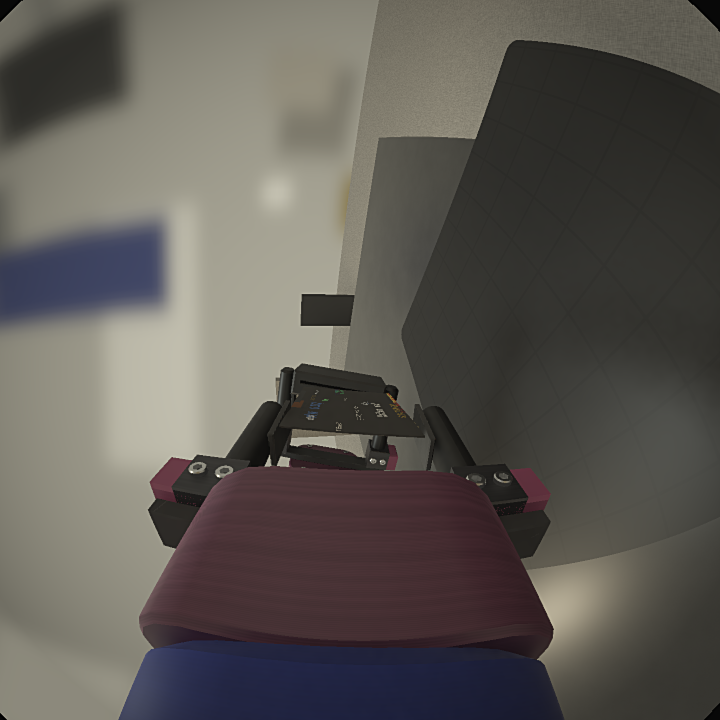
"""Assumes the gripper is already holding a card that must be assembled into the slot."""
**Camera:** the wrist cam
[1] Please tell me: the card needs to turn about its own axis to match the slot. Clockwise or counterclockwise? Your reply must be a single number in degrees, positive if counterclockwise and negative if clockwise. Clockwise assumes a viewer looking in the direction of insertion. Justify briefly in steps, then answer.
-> Across its leading end, its midline runs from [306, 387] to [386, 394]
Matched to the slot, that would run from [306, 384] to [386, 397]
So it's rolled about 5° counterclockwise
Final answer: -5
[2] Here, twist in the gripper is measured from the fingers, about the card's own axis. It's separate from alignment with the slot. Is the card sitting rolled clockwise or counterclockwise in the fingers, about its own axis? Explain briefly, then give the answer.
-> Across its leading end, its midline runs from [306, 387] to [386, 394]
Square in the fingers, that would run from [306, 389] to [387, 391]
So it's rolled about 4° clockwise
Final answer: clockwise
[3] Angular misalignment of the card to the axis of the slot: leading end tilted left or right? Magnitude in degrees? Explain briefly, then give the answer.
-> Leading end at [346, 390]
50 mm back along its center line: [350, 409]
If it were straight, that would be at [346, 413]
The difference has a component of 3.7 px right
At about 2.12 px/mm, that's 3.7 / 2.12 = 1.7 mm
Its back end leans asin(1.7 / 50) = 2° that way, so its leading end points left
Final answer: left, 2°
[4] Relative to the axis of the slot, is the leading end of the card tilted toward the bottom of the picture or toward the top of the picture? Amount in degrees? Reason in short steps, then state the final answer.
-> Leading end at [346, 390]
50 mm back along its center line: [350, 409]
If it were straight, that would be at [346, 413]
The difference has a component of 4.0 px toward the top of the picture
At about 2.03 px/mm, that's 4.0 / 2.03 = 2.0 mm
Its back end leans asin(2.0 / 50) = 2° that way, so its leading end points toward the bottom of the picture
Final answer: down, 2°
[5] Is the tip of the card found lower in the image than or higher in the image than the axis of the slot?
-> higher
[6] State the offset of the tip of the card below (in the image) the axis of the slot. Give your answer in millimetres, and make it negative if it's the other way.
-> -3.0
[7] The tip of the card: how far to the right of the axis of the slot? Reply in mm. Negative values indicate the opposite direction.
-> 5.3
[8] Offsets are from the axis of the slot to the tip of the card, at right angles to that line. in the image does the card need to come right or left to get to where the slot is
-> left
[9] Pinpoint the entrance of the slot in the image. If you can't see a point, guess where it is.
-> [339, 388]
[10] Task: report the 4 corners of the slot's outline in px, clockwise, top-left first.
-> [301, 380], [377, 393], [376, 396], [301, 383]
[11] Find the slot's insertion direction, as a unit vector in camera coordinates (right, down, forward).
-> [-0.02, -0.14, 0.99]
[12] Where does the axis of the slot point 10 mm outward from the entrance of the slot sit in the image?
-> [338, 391]
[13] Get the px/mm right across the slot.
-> 1.4
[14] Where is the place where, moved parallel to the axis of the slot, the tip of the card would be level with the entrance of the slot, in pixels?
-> [346, 384]
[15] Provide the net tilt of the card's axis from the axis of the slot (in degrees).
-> 3°
